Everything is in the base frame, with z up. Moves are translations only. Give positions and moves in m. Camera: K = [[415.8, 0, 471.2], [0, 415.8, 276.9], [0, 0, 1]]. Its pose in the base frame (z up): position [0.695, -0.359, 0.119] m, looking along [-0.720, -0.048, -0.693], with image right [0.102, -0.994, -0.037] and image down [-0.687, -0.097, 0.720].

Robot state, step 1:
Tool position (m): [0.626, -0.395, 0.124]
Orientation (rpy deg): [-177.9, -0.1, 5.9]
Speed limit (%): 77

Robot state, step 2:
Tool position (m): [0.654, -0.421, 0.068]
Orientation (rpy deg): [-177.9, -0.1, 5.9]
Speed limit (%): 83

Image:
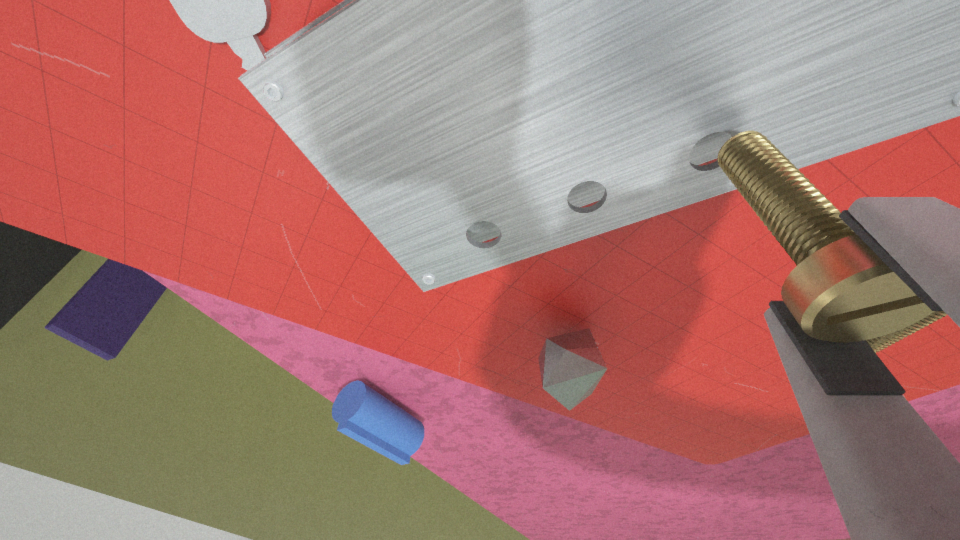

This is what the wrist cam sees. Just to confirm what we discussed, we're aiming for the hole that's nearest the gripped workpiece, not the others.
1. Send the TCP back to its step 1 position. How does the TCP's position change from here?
[-0.028, 0.026, 0.056]

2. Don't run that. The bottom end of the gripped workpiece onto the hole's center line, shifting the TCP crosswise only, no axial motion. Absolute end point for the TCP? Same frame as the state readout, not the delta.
[0.650, -0.419, 0.068]
